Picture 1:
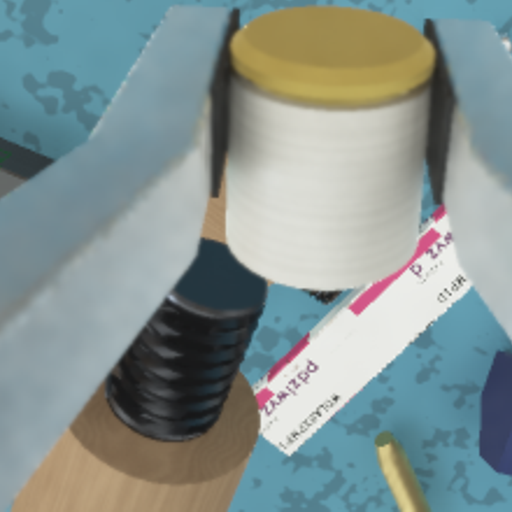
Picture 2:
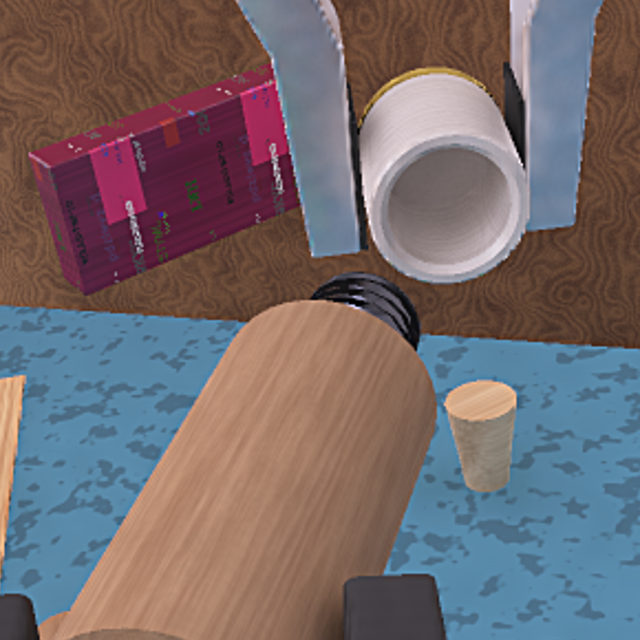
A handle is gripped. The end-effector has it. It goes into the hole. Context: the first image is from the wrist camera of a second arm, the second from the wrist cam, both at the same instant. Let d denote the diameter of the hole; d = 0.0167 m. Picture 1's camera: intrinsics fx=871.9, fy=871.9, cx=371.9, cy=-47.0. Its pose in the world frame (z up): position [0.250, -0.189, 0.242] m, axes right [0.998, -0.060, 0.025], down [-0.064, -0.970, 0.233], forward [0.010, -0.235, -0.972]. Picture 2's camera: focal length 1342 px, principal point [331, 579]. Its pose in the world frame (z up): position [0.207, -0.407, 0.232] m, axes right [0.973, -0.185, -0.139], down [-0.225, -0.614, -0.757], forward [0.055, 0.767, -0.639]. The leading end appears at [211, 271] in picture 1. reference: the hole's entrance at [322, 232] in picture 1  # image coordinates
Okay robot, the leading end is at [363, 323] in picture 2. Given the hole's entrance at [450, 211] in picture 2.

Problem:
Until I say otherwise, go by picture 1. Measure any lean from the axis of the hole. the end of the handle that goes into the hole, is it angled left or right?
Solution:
right
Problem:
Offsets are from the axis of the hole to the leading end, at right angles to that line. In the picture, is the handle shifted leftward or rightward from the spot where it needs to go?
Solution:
It's shifted leftward.
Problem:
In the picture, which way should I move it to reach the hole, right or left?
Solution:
right
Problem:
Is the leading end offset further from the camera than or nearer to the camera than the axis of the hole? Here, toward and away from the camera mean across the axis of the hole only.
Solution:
further
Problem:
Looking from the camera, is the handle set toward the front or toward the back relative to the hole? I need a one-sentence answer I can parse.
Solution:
It is set toward the back.
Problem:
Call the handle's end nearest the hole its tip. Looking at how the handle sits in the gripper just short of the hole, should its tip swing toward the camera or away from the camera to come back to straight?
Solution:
Its tip should swing 2° toward the camera.
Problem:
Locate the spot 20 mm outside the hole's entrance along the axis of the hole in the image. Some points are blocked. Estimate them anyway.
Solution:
[314, 380]
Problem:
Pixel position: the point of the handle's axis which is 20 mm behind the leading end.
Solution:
[160, 403]
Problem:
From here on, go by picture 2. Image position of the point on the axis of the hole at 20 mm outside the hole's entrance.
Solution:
[472, 284]
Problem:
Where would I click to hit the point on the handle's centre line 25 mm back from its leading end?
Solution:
[315, 427]
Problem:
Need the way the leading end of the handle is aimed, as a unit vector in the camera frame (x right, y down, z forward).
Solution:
[0.25, -0.62, 0.74]
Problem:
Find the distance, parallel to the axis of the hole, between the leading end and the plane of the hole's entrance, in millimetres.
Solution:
11.4 mm
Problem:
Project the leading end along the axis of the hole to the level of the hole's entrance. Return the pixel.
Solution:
[356, 281]
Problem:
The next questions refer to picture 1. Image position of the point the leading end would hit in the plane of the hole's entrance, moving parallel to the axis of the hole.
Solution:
[213, 190]
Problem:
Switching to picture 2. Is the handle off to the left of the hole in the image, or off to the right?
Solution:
It's off to the left.
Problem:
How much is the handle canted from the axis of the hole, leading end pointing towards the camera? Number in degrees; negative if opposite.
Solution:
-5
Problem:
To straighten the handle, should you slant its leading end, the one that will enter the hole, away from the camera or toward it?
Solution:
toward
